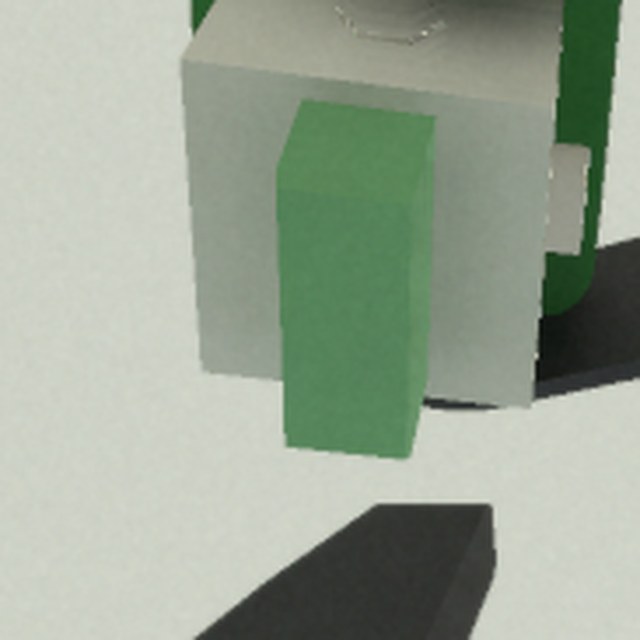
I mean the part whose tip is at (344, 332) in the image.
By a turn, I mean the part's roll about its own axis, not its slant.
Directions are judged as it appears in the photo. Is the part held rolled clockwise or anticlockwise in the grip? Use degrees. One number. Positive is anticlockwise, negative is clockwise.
-4
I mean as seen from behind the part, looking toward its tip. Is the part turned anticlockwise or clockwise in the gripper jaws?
Anticlockwise
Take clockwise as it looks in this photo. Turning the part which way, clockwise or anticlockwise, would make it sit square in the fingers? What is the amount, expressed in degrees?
4° anticlockwise
